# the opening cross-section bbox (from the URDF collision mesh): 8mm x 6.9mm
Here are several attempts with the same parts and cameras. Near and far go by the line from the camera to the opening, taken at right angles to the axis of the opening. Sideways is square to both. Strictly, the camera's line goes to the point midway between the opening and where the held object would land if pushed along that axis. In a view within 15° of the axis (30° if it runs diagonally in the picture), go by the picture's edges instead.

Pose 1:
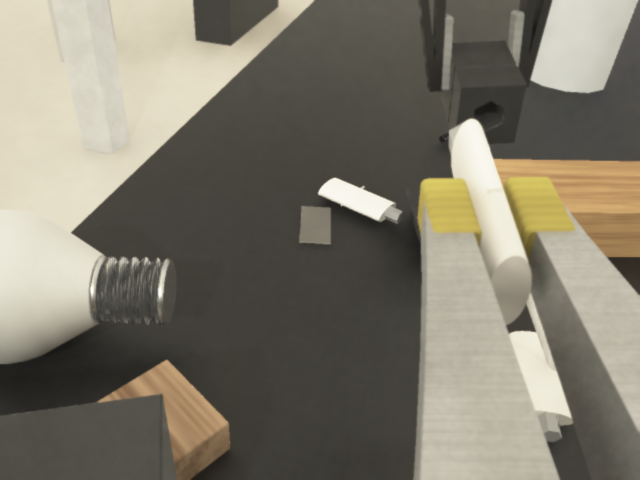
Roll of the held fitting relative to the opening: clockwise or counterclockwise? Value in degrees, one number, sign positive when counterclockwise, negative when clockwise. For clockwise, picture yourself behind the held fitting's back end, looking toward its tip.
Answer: +3
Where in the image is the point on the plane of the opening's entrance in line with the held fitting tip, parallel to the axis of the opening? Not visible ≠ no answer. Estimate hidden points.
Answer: (459, 126)

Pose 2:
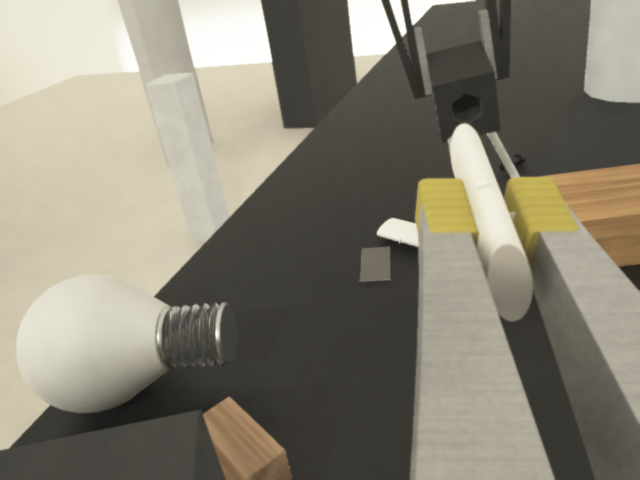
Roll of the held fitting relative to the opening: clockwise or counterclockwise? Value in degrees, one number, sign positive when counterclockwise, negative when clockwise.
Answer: +1
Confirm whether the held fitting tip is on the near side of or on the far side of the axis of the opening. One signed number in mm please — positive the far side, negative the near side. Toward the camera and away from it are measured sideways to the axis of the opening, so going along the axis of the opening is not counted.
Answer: +3.3
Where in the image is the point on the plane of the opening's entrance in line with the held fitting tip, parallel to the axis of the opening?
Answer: (457, 124)

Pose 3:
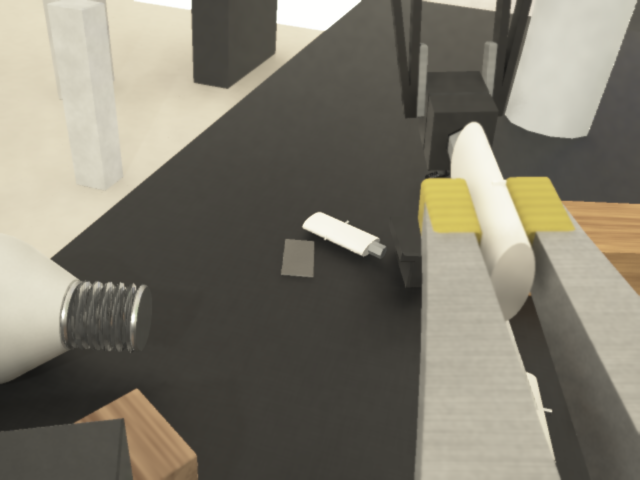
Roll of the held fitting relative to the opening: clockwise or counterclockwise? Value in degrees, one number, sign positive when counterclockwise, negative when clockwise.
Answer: 0
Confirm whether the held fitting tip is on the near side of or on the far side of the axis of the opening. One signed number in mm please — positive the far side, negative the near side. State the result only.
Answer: 0.0
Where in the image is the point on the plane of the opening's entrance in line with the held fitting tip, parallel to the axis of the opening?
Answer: (462, 142)

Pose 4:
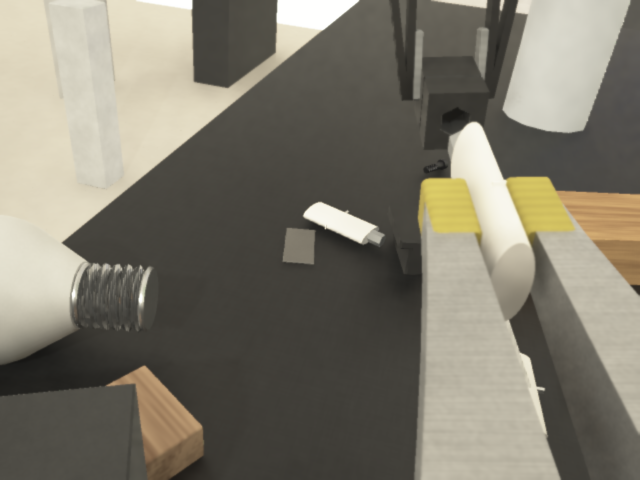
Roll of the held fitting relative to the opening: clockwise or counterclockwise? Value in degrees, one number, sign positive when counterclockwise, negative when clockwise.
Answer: 0
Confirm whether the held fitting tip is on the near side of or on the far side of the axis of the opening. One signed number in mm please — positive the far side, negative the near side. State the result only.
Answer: 0.0
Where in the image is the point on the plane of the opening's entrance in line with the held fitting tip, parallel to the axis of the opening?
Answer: (455, 122)

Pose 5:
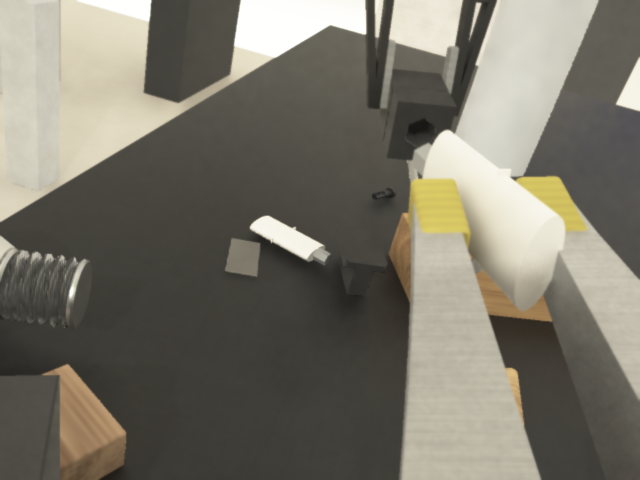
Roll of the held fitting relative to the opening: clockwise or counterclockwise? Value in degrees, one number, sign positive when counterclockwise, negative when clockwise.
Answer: -1
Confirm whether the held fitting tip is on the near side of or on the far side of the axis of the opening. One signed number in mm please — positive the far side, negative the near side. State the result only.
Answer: +1.3
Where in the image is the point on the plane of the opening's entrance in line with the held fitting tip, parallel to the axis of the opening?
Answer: (418, 138)

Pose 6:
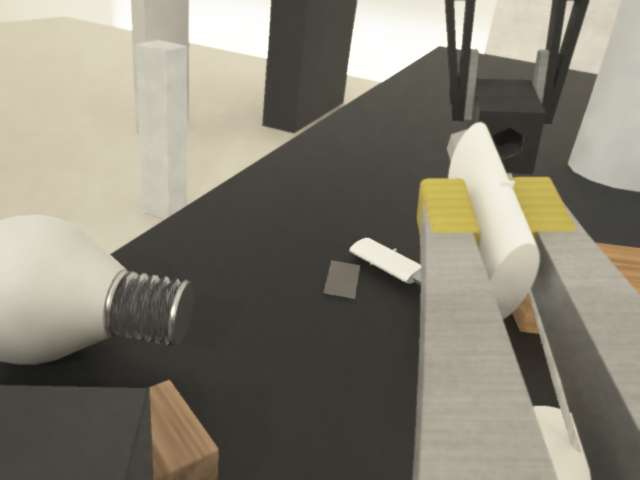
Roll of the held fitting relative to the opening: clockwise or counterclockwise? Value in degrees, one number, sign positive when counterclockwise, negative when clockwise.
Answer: -9
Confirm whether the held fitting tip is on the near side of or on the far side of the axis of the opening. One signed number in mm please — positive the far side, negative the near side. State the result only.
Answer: -3.5
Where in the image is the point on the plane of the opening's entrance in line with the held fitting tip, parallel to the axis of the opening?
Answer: (461, 140)

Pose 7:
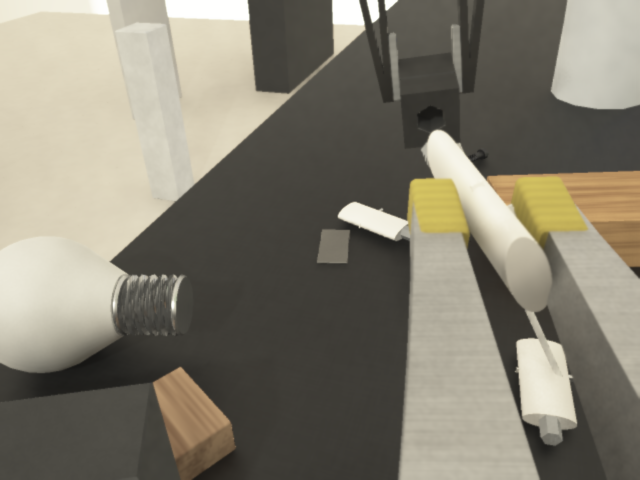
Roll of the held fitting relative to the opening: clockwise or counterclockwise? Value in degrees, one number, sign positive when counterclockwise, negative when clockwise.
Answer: +15
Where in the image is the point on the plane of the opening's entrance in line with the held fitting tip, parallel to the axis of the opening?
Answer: (431, 119)

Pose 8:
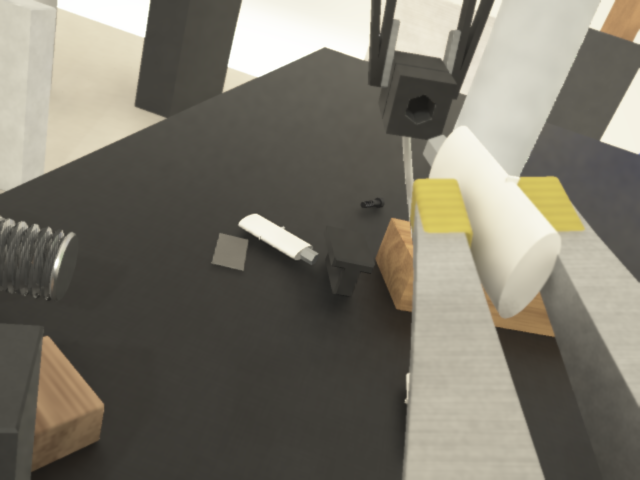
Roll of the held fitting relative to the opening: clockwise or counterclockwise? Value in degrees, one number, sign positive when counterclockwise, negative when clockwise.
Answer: -5
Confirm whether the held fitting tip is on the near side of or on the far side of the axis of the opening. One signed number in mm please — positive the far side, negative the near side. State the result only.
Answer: +4.6
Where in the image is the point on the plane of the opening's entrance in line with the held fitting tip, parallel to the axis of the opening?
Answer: (427, 124)
